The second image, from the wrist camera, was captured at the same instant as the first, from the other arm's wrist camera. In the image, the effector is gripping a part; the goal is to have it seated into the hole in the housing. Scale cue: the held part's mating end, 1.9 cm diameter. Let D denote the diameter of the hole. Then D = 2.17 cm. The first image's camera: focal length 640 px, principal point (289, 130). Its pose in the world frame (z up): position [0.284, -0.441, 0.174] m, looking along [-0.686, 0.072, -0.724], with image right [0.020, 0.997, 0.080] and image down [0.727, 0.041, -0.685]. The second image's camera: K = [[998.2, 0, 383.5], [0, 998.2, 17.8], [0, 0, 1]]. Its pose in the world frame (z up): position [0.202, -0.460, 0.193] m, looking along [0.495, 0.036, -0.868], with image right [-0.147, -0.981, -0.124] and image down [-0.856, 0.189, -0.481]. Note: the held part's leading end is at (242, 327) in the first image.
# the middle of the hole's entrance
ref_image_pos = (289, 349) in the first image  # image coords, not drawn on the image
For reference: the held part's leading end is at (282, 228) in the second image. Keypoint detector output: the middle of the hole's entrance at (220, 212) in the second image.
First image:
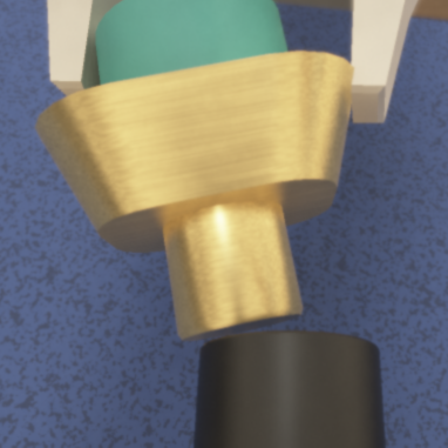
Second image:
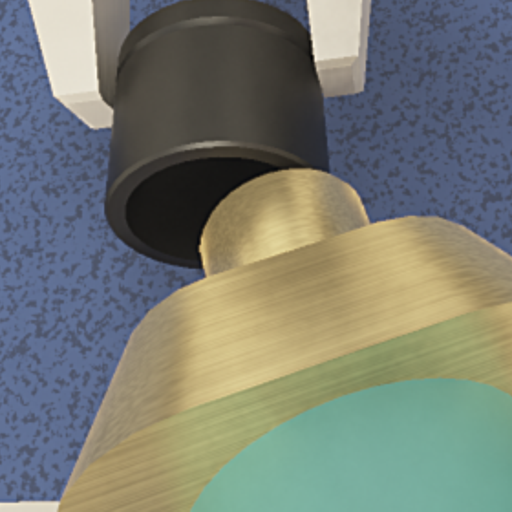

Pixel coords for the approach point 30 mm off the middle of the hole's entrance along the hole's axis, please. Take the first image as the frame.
(289, 165)
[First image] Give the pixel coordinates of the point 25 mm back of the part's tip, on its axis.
(214, 170)
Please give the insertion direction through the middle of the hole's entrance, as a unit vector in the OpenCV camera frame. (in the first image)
[0.00, 0.87, -0.49]
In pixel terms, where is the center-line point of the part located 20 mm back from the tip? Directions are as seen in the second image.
(327, 373)
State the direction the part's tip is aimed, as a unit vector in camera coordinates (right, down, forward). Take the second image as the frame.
[-0.30, -0.56, 0.77]
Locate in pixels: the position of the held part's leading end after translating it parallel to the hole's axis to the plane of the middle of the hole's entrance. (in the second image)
(281, 205)
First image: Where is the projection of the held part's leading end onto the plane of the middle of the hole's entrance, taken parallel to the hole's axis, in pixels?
(241, 349)
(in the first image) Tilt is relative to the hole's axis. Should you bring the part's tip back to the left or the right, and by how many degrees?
The left, 12.3°
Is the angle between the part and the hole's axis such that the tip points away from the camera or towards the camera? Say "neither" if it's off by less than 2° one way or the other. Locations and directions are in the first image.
Away
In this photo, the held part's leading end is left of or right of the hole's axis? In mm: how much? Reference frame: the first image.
7.1 mm left
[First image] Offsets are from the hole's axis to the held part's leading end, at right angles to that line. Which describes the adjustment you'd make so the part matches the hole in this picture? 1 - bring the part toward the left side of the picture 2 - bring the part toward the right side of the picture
2
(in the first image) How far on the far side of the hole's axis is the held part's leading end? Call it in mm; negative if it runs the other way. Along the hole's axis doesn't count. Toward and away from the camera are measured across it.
0.4
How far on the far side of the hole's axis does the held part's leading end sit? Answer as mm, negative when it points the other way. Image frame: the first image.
0.4
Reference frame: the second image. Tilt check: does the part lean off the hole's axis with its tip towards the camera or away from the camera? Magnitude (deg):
10.9° away
